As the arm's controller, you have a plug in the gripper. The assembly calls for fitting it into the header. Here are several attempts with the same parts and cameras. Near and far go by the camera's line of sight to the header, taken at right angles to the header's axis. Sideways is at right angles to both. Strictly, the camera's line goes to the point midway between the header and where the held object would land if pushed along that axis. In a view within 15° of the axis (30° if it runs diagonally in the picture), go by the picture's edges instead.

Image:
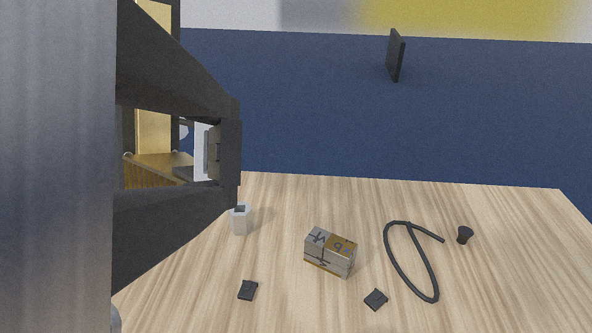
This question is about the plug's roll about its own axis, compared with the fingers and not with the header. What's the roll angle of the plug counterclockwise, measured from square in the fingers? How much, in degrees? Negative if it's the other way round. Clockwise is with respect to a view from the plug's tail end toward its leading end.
0

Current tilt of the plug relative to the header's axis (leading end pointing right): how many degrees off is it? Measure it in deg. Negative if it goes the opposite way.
-19

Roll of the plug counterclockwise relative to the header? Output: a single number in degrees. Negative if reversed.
0

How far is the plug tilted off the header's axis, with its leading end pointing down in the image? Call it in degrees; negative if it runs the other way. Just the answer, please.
10
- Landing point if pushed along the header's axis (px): [223, 143]
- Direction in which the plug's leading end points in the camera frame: [-0.41, -0.03, 0.91]

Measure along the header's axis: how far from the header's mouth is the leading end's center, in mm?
Can't tell exactly from nearly end-on: roughly 16 to 29 mm. A look from the side would settle it.

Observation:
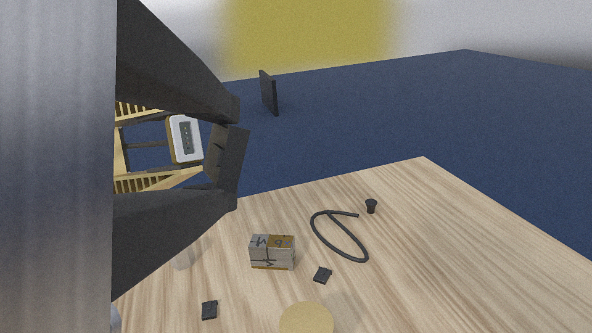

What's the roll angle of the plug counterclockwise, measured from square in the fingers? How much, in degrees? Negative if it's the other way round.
-9

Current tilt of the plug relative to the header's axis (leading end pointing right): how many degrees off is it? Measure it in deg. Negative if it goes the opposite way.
-2

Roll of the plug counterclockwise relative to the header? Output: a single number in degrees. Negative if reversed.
-20

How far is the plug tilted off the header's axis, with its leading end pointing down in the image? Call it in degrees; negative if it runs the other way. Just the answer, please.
-11
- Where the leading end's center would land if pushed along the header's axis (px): [189, 150]
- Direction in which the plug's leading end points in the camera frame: [-0.43, -0.22, 0.87]

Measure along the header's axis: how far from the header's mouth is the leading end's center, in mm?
Can't tell exactly from nearly end-on: roughly 64 to 83 mm. A look from the side would settle it.

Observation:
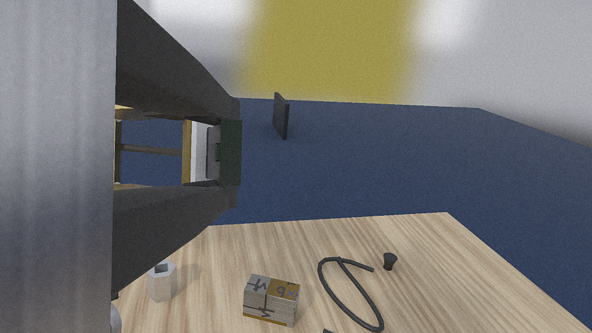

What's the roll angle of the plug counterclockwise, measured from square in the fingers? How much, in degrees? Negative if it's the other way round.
0

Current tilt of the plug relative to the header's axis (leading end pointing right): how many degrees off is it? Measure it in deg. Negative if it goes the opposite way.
0

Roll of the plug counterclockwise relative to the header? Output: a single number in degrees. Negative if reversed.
0

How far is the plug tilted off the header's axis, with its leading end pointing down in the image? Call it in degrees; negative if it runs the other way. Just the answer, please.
0
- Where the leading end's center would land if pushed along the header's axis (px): [215, 153]
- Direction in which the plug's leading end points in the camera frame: [-0.41, -0.03, 0.91]

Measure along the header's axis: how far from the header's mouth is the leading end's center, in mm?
Can't tell exactly from nearly end-on: roughly 0 to 10 mm. A look from the side would settle it.

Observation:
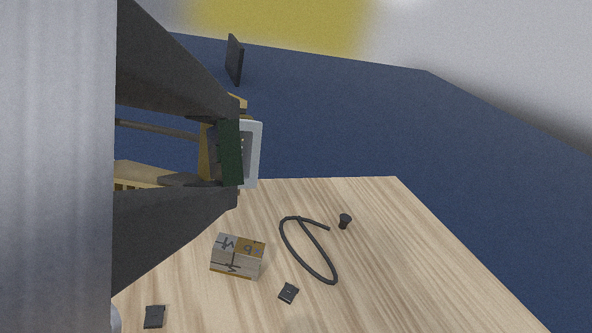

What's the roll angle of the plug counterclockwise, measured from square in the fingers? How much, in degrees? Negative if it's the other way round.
7

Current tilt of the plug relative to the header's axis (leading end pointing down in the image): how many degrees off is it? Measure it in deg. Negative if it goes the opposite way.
5

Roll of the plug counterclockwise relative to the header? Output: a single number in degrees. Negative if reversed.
7

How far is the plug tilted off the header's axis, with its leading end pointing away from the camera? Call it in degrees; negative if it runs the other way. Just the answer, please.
12
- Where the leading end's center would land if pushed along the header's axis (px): [214, 152]
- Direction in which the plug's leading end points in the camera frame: [-0.41, -0.03, 0.91]
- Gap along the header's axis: 1.8 mm

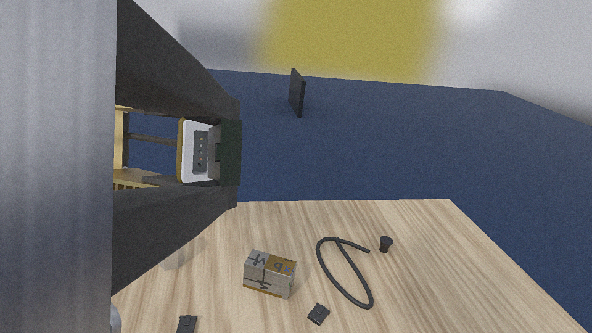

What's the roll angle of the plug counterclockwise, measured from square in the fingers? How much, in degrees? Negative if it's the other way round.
0

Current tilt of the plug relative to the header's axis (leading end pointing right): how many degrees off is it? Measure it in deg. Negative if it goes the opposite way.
-3

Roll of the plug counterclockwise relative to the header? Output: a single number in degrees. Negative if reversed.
0

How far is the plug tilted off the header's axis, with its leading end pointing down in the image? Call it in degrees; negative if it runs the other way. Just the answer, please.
4
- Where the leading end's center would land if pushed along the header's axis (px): [207, 149]
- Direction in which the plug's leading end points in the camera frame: [-0.41, -0.03, 0.91]

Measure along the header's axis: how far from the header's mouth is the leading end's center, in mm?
Can't tell exactly from nearly end-on: roughly 19 to 33 mm. A look from the side would settle it.

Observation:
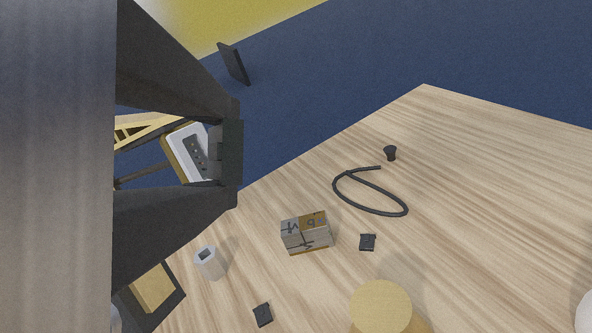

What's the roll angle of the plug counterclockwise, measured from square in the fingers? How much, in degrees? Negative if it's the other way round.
0

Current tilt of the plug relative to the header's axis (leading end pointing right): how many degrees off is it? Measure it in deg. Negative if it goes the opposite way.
0

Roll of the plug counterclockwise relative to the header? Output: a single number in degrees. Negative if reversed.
-29

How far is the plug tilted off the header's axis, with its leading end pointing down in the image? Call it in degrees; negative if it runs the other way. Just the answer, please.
0
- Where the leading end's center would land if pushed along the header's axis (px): [204, 155]
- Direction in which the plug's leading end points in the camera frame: [-0.44, -0.01, 0.90]

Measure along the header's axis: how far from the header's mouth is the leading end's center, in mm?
Can't tell exactly from nearly end-on: roughly 14 to 27 mm. A look from the side would settle it.

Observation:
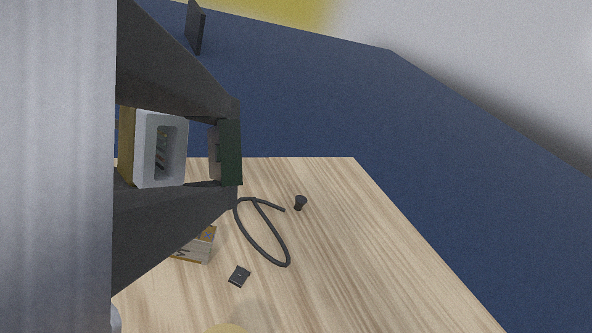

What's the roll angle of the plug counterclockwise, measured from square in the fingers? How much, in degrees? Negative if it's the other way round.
4

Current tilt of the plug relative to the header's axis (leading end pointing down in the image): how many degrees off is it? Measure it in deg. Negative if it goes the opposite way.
4

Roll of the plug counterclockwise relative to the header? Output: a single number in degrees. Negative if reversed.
4

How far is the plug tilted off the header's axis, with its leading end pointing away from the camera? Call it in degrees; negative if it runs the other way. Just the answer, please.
20
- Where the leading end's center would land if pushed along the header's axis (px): [212, 151]
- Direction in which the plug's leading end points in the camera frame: [-0.41, -0.03, 0.91]
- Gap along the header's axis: 2.5 mm

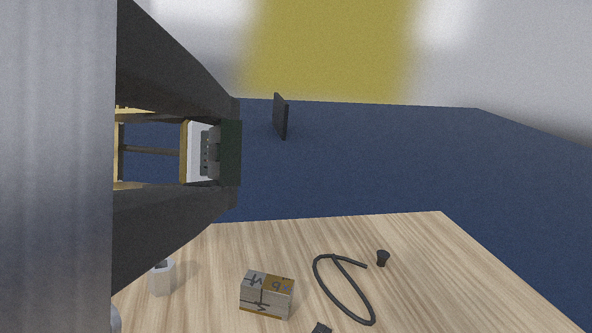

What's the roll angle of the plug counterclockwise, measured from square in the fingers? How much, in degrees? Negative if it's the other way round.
0

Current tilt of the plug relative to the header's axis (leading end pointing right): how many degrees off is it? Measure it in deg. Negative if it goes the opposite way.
0

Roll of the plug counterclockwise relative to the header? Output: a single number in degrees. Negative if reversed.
0

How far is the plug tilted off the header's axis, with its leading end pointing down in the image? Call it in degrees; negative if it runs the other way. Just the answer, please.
0
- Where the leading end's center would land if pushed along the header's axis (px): [207, 153]
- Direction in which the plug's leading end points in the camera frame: [-0.41, -0.03, 0.91]

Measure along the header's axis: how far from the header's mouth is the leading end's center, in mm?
Can't tell exactly from nearly end-on: roughly 13 to 26 mm. A look from the side would settle it.
